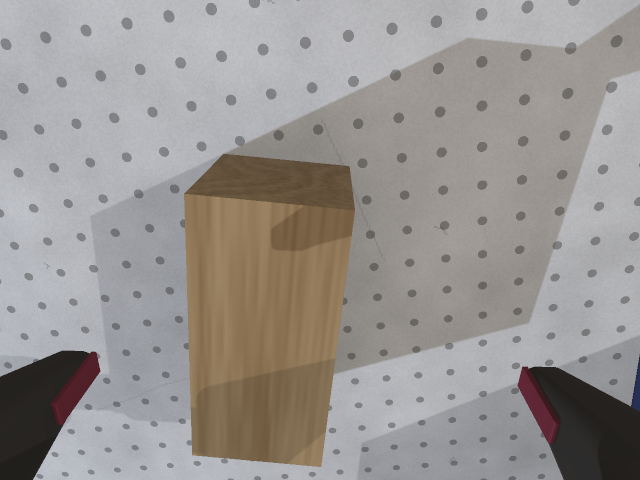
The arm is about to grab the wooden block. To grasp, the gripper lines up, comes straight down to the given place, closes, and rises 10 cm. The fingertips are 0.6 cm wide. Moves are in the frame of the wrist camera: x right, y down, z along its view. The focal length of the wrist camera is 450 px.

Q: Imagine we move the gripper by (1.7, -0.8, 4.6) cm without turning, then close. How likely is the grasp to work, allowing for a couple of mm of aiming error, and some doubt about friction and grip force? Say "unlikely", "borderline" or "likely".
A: unlikely

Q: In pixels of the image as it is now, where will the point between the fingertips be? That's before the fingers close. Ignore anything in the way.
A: (362, 304)

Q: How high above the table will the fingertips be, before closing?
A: 2.4 cm

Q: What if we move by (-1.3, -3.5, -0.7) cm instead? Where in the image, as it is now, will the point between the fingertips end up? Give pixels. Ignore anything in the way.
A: (248, 217)

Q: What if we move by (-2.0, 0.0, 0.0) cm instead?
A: (219, 368)

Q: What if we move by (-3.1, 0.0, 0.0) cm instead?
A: (174, 369)

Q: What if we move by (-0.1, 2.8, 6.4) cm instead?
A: (308, 394)

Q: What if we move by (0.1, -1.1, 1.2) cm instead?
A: (311, 313)

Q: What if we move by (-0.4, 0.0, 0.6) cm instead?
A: (292, 360)

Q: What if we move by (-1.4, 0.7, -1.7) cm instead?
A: (231, 428)
